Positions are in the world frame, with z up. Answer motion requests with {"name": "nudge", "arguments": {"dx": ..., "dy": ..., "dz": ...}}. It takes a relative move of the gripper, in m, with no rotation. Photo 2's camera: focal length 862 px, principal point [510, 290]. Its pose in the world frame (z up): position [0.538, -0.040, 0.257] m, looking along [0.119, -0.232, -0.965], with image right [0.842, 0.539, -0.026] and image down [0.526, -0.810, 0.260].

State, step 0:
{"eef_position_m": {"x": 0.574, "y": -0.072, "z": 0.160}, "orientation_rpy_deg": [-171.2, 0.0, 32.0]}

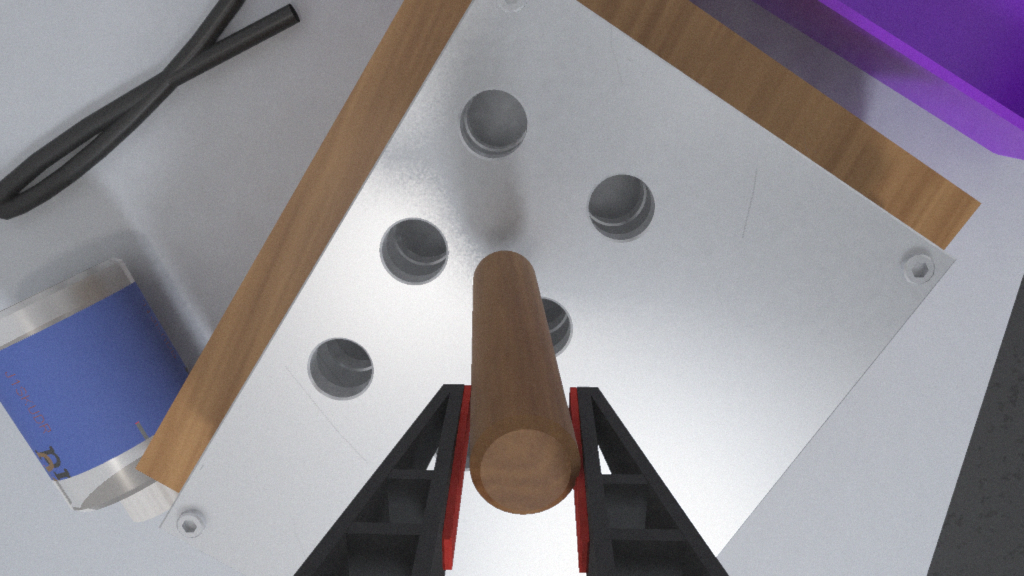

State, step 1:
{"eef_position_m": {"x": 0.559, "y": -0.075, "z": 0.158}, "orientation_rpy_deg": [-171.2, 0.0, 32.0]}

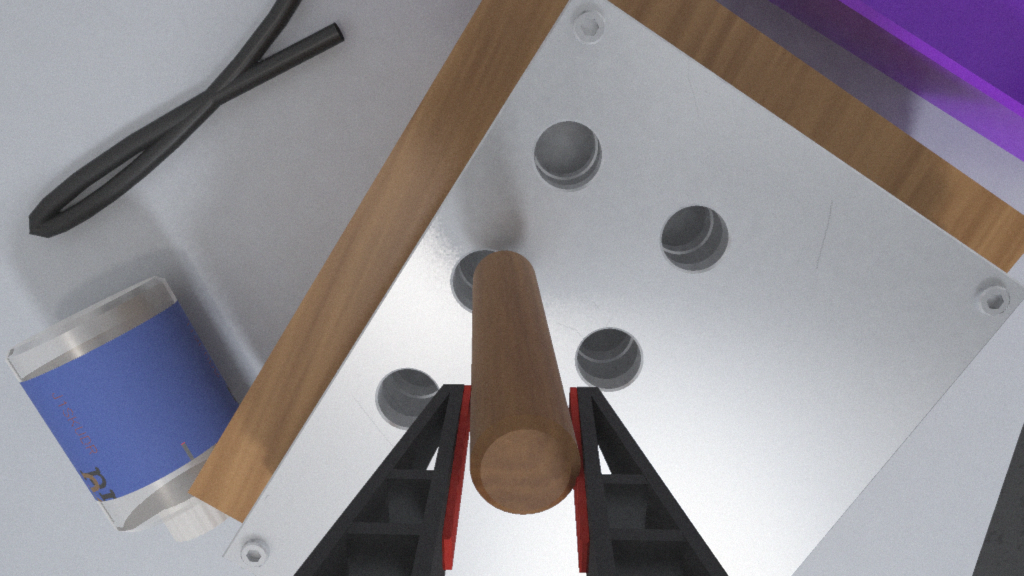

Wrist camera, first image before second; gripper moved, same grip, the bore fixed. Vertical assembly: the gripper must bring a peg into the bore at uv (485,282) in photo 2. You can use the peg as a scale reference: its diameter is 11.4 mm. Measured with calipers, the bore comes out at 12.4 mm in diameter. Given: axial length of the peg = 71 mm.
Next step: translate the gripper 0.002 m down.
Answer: {"name": "nudge", "arguments": {"dx": 0.000, "dy": 0.000, "dz": -0.002}}
